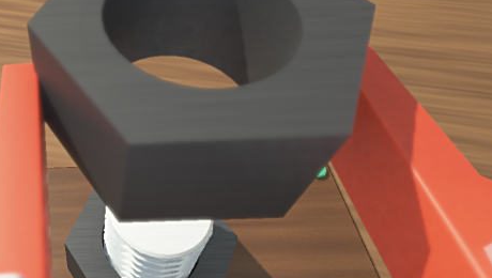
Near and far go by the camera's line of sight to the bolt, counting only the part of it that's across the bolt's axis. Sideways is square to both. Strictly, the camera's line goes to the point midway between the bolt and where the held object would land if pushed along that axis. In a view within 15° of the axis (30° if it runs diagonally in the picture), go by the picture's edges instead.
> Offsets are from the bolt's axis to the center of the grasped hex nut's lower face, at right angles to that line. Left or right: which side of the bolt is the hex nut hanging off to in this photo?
left
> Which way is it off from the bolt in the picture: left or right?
Left
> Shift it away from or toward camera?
Toward
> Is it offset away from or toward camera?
Away
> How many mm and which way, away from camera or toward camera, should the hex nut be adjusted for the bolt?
0.7 mm toward the camera.
